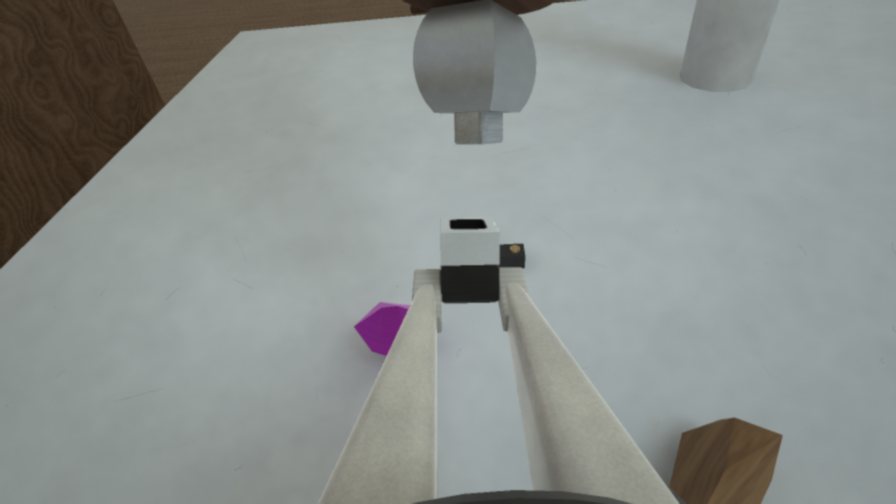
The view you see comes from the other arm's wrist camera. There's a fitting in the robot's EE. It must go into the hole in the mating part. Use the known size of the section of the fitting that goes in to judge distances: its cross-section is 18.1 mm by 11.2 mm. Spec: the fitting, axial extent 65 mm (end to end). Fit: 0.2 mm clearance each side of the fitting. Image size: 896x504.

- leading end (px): (479, 143)
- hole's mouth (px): (467, 223)
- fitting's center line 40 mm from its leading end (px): (478, 11)
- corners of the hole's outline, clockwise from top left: (450, 219), (482, 218), (487, 228), (451, 229)
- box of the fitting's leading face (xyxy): [453, 142, 503, 144]
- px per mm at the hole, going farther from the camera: 0.5
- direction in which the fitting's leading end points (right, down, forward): [0.02, 0.97, 0.25]
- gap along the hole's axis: 26 mm
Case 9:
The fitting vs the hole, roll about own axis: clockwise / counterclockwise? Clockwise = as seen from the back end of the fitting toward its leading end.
clockwise
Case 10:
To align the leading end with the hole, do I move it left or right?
left
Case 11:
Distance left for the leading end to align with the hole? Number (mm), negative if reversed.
4
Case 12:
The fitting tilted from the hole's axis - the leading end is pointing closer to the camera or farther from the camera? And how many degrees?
farther, 0.6 degrees
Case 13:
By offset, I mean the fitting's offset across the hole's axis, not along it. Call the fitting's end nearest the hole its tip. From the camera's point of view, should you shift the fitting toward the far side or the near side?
The near side
